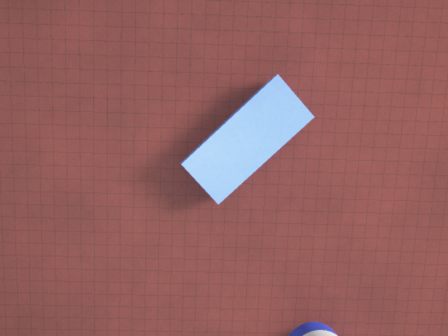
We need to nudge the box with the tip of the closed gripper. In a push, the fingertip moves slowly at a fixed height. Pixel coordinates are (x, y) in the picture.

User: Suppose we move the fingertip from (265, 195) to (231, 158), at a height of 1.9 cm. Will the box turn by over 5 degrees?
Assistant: Yes.
